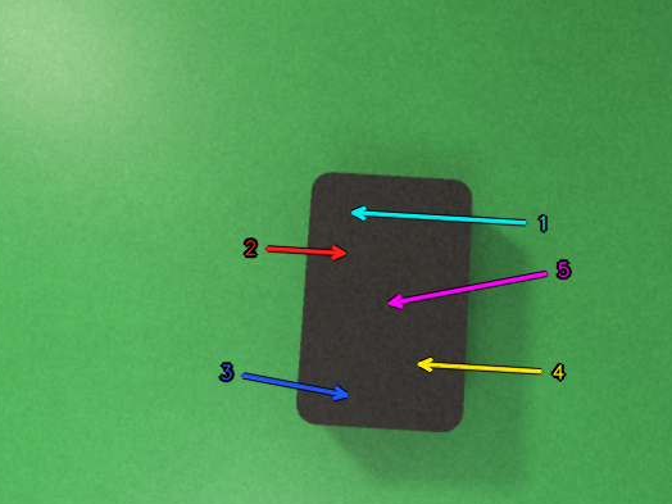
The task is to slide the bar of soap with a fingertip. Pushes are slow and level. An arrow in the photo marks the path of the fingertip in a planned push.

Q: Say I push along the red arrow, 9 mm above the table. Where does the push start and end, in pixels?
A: From (268, 248) to (343, 253)

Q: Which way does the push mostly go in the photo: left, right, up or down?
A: right

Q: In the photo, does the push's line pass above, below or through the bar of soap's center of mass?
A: Above it

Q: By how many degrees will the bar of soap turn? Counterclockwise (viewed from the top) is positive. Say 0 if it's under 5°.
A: -9
